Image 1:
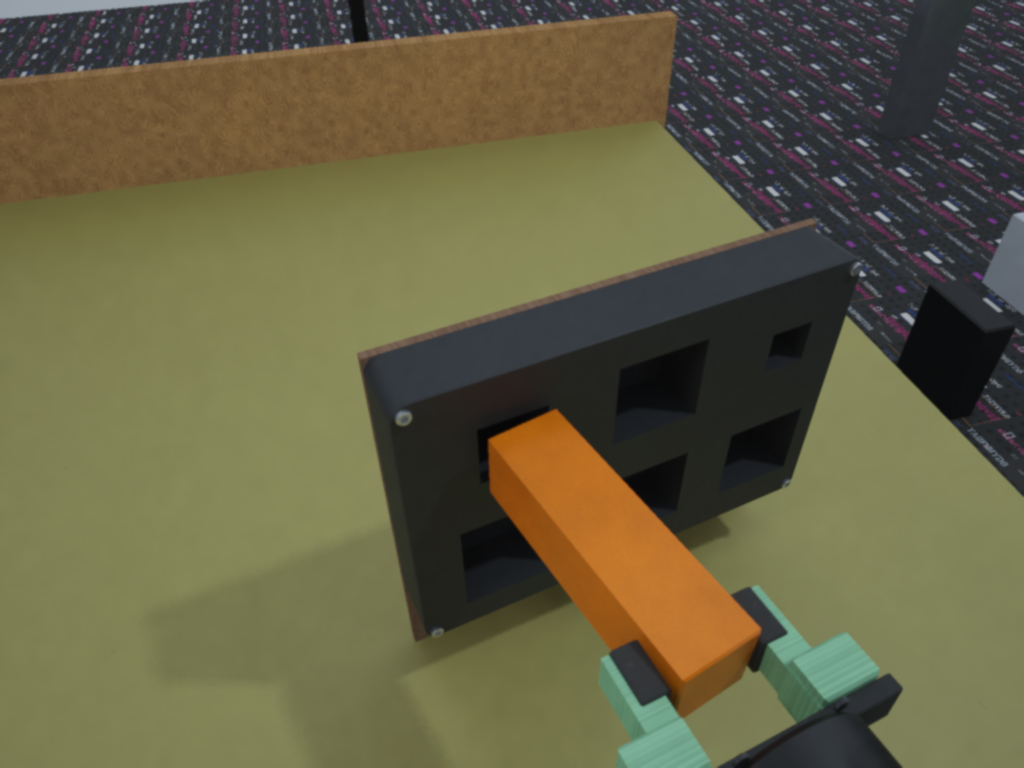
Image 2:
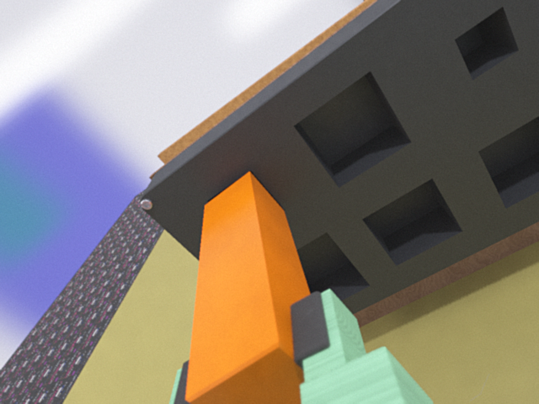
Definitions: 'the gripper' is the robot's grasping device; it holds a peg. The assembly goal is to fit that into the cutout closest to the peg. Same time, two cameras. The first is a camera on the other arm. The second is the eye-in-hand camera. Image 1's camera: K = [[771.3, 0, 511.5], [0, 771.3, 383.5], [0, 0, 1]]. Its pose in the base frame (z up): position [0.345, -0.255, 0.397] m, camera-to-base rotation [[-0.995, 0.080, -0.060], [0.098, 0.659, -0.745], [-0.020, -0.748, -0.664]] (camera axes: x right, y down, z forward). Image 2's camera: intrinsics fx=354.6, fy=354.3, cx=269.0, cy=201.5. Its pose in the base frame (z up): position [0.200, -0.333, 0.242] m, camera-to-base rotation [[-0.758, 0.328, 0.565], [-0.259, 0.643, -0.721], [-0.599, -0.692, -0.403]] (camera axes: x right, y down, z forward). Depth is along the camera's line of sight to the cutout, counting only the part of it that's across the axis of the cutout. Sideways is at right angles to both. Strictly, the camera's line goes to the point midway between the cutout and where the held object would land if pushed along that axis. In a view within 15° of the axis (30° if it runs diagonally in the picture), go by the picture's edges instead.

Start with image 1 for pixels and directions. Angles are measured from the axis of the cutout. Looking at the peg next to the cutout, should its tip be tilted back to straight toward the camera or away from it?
Its tip should be tilted back away from the camera.
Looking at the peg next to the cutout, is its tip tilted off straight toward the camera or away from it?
Its tip is tilted off toward the camera.
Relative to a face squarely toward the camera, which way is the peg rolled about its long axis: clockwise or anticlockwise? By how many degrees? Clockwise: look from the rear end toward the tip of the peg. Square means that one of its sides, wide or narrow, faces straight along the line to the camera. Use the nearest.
clockwise, 25.7°
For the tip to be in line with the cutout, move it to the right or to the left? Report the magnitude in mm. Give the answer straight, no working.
left, 1.5 mm
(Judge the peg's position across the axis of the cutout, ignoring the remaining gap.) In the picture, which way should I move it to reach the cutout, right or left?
left
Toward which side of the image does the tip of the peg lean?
Left
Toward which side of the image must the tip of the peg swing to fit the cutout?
Right
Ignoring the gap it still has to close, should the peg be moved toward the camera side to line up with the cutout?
No
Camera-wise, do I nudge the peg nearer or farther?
farther
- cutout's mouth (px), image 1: (514, 445)
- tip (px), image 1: (521, 449)
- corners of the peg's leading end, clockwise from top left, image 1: (489, 439), (553, 410), (551, 459), (490, 488)
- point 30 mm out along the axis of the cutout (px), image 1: (547, 495)
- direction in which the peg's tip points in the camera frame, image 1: [-0.52, -0.58, 0.63]
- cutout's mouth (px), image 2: (246, 205)
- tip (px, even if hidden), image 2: (245, 207)
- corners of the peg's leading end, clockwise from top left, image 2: (206, 204), (249, 172), (281, 210), (241, 239)
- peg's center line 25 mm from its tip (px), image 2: (247, 230)
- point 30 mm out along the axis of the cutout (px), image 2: (243, 235)
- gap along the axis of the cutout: 5.4 mm
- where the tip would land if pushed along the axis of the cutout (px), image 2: (245, 202)
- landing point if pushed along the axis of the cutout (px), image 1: (516, 441)
